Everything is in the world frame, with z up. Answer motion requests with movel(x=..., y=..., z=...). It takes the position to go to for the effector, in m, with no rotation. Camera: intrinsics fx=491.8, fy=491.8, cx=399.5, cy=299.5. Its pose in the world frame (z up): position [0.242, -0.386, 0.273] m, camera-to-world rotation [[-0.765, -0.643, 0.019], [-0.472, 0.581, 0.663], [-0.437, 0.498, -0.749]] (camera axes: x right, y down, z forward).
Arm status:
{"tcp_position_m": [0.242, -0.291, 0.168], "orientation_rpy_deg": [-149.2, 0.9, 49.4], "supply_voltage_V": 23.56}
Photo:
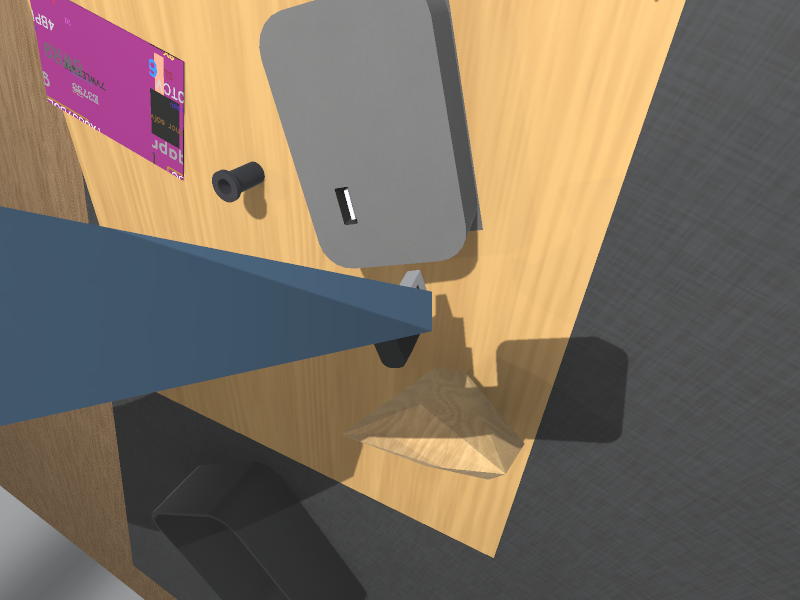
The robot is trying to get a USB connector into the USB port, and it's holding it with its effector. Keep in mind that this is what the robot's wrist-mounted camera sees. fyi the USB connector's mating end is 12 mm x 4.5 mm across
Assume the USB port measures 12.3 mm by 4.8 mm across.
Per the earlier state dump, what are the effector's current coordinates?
[0.242, -0.291, 0.168]
